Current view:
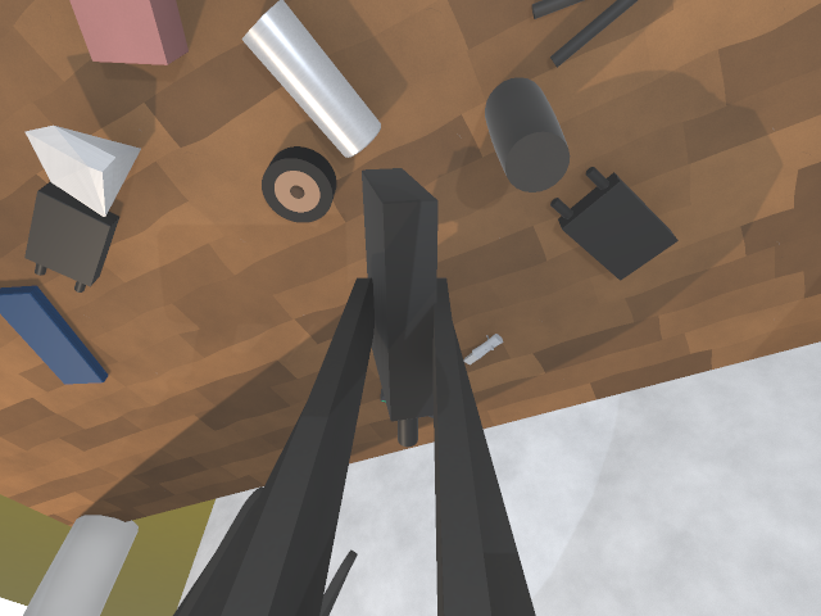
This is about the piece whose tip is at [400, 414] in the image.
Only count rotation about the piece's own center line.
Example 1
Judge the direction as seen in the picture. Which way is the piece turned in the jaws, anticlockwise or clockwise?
Anticlockwise
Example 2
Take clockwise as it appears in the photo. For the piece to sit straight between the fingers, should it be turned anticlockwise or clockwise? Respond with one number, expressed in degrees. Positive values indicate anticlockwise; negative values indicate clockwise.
-14
